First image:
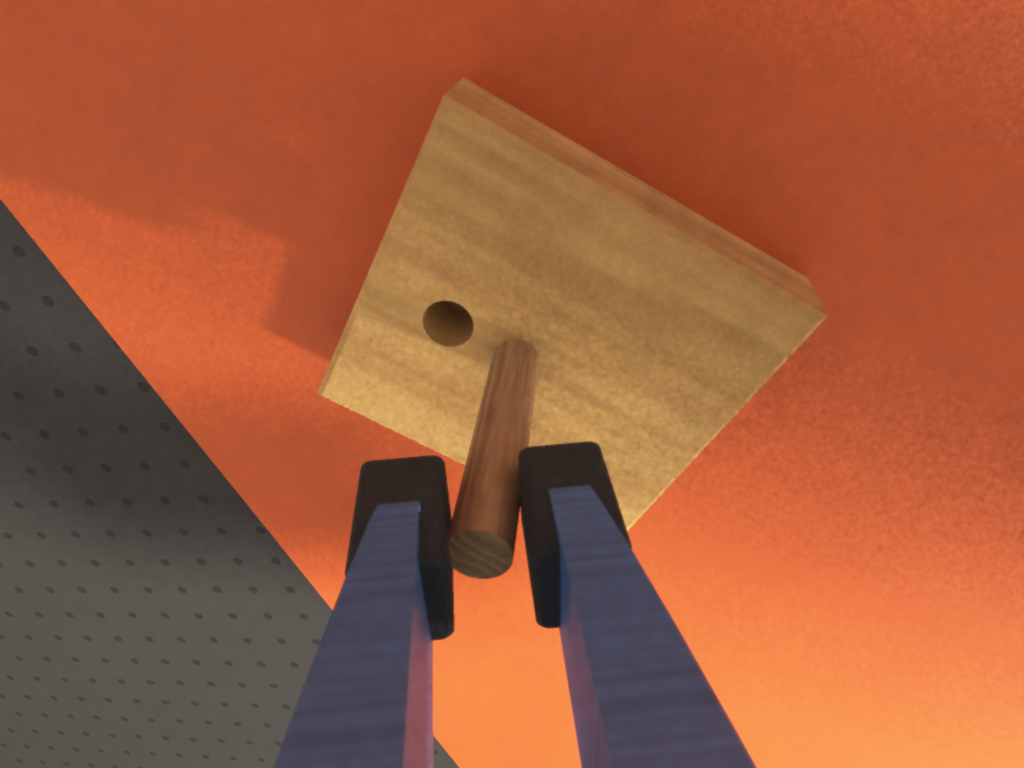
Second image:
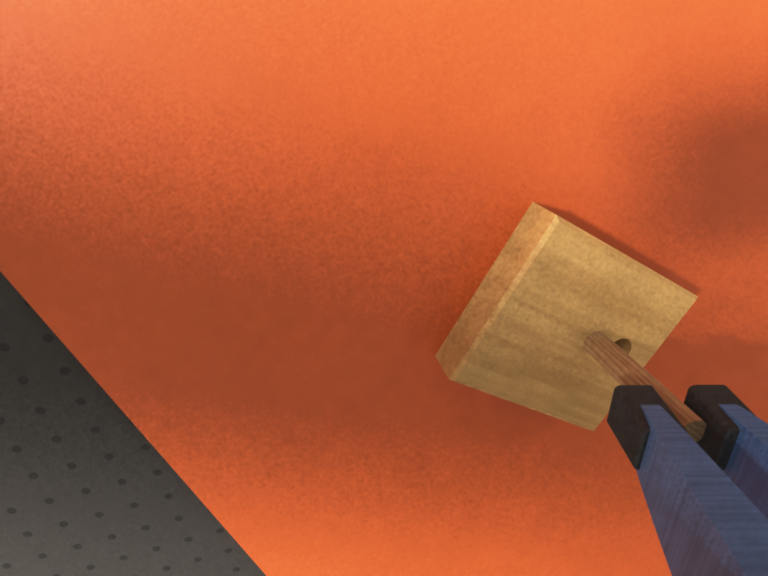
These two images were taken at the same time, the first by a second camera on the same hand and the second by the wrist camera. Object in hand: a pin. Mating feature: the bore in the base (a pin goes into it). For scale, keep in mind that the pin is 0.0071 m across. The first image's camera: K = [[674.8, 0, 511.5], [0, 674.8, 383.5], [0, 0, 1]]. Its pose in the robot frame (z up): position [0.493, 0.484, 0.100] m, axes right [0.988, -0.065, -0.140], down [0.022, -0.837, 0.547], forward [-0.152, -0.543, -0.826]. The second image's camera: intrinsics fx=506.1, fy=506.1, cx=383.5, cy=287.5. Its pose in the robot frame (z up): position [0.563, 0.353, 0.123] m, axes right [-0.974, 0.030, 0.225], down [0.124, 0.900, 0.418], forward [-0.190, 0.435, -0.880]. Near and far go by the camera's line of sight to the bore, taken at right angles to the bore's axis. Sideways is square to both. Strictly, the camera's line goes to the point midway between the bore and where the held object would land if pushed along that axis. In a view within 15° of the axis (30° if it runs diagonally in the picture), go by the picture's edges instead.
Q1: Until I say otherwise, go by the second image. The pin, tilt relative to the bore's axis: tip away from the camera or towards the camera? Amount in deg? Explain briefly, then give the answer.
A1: If it were straight, the pin would be seen about 47° from end-on
It's seen about 46° from end-on
Its back end leans 47 - 46 = 1° towards the camera, so its tip points away from the camera
Answer: 1 deg away
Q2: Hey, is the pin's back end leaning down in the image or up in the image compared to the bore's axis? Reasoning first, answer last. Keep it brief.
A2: Tip at [595, 341]
30 mm back along its center line: [665, 408]
If it were straight, that would be at [670, 406]
The difference has a component of 3.7 px down in the image
At about 4.33 px/mm, that's 3.7 / 4.33 = 0.9 mm
Its back end leans asin(0.9 / 30) = 2° that way, so its tip points up in the image
Answer: down
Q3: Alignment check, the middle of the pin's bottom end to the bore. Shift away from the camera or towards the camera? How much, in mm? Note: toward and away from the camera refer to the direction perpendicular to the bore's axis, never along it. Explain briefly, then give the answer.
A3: The second image: tip at [595, 341], bore at [620, 349]
The first image: tip at [515, 359], bore at [448, 324]
Let g be the gap along the axis, d the offset away from the second image's camera, and s the offset downward in the second image
s ≈ 2.9 mm
In the second image it looks -6.2 mm out along the axis: 0.76 g + 0.65 d - 0.01 s = -6.2
In the first image it looks 11.3 mm across the axis (right is positive): -0.97 d + 0.24 s = 11.3
Solving: g = 1.2 mm, d = -10.9 mm
Answer: 10.9 mm away
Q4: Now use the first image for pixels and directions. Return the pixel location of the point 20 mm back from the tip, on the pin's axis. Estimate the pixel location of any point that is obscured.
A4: [500, 442]
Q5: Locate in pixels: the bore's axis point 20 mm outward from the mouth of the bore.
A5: [413, 400]
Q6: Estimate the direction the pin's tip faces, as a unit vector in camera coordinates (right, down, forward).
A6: [0.10, -0.54, 0.83]
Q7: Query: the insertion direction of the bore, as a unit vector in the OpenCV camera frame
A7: [0.14, -0.55, 0.83]
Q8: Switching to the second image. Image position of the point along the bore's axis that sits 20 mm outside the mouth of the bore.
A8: [668, 389]
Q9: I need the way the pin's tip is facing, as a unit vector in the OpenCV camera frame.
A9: [-0.19, -0.43, 0.88]
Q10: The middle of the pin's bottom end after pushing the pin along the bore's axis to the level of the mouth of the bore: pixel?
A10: [592, 339]
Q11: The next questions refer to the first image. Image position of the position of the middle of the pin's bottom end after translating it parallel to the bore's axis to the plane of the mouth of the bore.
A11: [517, 355]
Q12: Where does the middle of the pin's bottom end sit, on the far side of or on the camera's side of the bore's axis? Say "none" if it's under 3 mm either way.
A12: none
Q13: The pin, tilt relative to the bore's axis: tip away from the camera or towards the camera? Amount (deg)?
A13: 1 deg away
